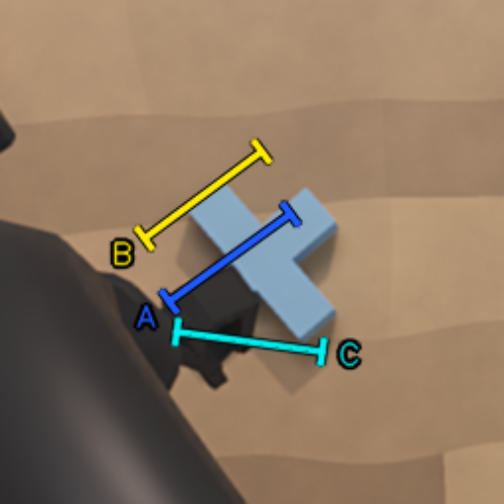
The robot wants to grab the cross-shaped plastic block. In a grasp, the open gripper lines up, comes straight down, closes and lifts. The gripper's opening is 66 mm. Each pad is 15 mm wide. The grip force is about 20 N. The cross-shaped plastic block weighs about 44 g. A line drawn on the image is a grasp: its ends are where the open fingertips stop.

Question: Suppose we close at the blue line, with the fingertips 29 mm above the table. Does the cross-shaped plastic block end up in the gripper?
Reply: No
